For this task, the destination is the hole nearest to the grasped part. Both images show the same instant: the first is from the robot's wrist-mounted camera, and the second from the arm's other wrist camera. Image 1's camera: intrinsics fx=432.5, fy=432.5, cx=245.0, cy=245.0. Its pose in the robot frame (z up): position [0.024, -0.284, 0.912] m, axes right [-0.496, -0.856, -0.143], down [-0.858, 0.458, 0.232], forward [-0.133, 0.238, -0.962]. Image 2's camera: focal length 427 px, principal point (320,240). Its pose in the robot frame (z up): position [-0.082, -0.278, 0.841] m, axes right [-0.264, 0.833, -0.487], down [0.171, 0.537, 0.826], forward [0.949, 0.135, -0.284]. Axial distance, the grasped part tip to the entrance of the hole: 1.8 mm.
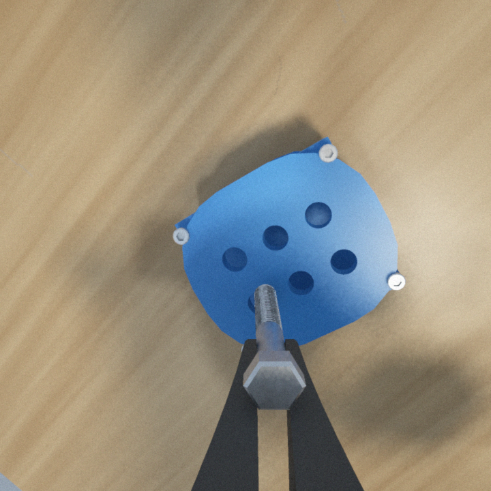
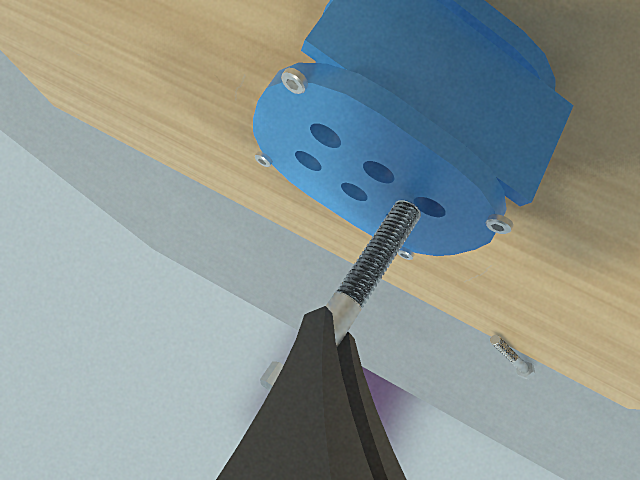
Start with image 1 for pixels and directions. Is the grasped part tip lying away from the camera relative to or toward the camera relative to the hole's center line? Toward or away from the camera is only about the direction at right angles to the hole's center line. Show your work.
Image 1: tip at (265,294), hole at (260,303)
Image 2: tip at (408,209), hole at (429,207)
Let g be the gap along the axis, d the offset away from image 1's camera, and s the offset to the right in image 1
s ≈ 0.6 mm
In image 1 it looks -2.7 mm out along the axis: 0.37 g + 0.93 d - 0.01 s = -2.7
In image 2 it looks 2.1 mm out along the axis: 0.89 g - 0.2 d - 0.41 s = 2.1
Solving: g = 1.8 mm, d = -3.6 mm
Answer: toward
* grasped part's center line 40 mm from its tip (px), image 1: (273,375)
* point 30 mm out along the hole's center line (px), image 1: (244,355)
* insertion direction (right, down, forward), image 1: [0.14, -0.23, 0.96]
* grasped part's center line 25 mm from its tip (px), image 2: (343,307)
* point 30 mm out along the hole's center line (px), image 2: (361,340)
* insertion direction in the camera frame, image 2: [0.49, -0.83, 0.28]
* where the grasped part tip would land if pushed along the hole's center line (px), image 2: (412,201)
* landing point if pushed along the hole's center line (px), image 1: (265,291)
